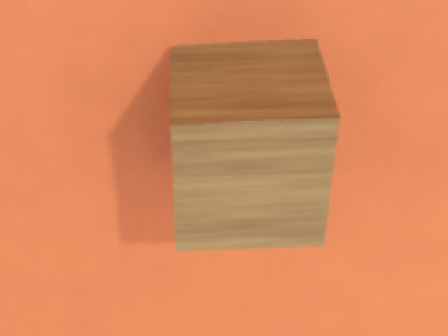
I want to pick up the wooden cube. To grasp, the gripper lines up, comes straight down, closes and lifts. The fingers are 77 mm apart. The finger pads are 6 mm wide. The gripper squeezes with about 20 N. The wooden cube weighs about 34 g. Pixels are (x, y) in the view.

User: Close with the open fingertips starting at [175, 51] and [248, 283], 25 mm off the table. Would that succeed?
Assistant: Yes
